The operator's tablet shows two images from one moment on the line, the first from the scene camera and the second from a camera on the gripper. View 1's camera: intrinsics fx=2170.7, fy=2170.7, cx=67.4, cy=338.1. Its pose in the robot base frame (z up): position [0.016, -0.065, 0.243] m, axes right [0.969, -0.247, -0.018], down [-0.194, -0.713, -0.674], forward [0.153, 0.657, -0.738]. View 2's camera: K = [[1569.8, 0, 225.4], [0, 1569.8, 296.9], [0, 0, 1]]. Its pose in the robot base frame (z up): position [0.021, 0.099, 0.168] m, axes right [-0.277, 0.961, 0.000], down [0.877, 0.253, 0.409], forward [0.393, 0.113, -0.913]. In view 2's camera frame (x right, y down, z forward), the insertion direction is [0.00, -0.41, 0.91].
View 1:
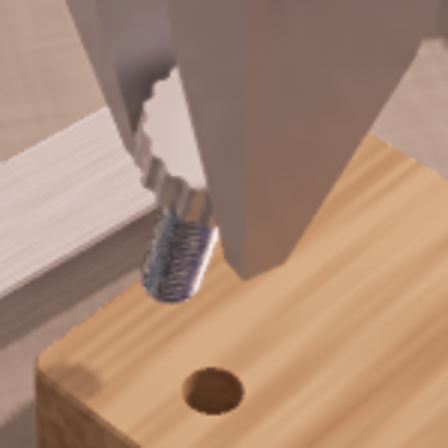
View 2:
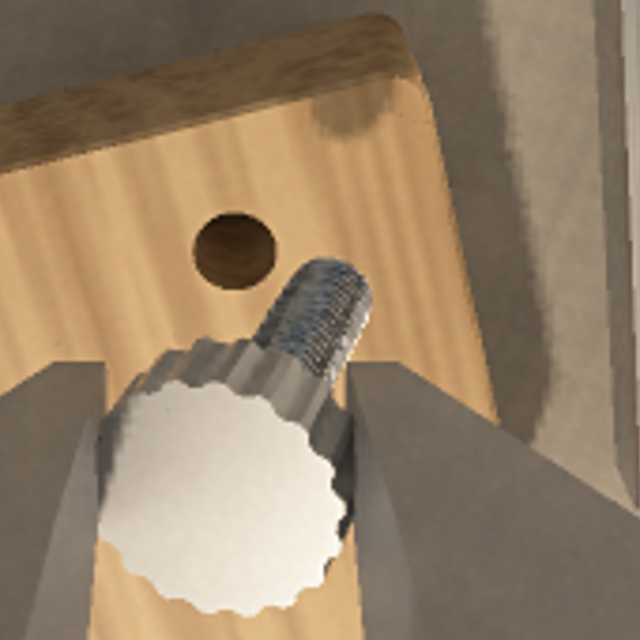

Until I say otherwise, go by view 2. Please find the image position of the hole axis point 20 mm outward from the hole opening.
(236, 338)
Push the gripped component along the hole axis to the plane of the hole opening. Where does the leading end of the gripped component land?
(321, 234)
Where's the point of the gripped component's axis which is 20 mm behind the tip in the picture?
(272, 396)
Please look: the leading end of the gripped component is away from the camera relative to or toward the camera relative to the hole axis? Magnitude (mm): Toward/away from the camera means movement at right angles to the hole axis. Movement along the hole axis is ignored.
1 mm toward
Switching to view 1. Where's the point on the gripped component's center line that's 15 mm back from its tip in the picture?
(189, 220)
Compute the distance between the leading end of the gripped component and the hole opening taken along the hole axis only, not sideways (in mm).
15
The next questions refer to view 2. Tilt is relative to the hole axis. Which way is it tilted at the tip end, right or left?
right
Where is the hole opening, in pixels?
(234, 252)
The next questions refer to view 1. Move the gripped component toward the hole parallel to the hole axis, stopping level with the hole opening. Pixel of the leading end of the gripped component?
(166, 356)
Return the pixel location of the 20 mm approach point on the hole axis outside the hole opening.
(217, 288)
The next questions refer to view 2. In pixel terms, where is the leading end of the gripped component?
(330, 295)
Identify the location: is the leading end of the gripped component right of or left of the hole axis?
Right
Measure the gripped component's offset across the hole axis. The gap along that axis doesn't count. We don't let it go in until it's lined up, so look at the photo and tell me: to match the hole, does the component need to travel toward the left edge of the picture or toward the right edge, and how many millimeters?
Toward the left edge, 9 mm
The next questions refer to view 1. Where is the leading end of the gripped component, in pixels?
(168, 279)
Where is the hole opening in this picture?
(212, 391)
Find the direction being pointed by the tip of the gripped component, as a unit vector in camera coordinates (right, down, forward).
[-0.14, 0.47, 0.87]
